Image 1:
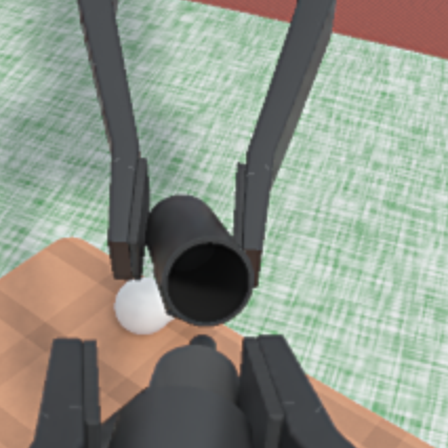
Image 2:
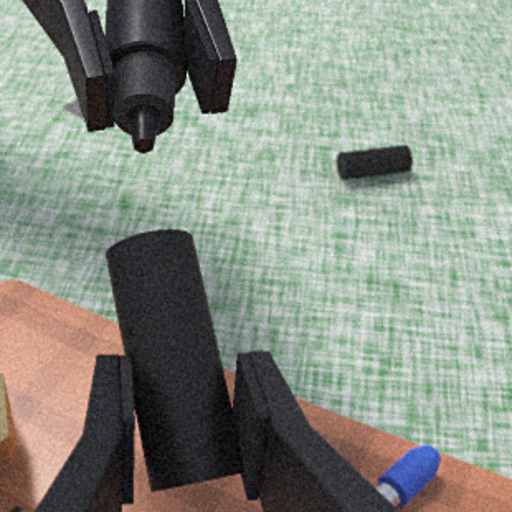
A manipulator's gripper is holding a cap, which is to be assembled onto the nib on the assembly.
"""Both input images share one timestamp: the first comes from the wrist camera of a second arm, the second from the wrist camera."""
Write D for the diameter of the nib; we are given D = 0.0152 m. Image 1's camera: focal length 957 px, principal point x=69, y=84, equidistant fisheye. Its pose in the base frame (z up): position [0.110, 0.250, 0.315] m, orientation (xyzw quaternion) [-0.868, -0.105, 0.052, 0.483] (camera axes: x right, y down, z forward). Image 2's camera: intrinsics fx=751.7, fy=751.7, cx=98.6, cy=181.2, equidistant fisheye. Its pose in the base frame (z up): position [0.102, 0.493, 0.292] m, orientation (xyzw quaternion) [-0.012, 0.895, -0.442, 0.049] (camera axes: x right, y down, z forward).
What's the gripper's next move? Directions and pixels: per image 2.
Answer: Tilt the cap's tail end 12 degrees left and 18 degrees to the near side, pivoting on its leading end. Shift the cap 1.3 mm left and 3.1 mm to the near side. Then push it straight on.
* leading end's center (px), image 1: x=208, y=282
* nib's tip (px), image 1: x=202, y=345
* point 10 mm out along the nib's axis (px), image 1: x=209, y=312
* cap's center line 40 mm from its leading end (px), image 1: x=184, y=237
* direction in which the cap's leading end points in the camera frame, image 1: [0.00, 0.06, -1.00]
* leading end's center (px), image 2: x=149, y=246
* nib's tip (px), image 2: x=143, y=146
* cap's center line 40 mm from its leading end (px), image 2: x=190, y=444
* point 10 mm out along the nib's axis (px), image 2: x=143, y=180
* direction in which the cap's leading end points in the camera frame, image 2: [-0.18, -0.90, 0.40]
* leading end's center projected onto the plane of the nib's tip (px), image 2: x=149, y=156
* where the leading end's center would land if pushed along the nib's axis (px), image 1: x=193, y=359

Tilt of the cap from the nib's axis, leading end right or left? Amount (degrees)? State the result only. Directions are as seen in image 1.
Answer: right, 11 degrees

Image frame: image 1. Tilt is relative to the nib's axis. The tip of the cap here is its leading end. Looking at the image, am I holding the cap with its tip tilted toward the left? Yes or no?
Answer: No
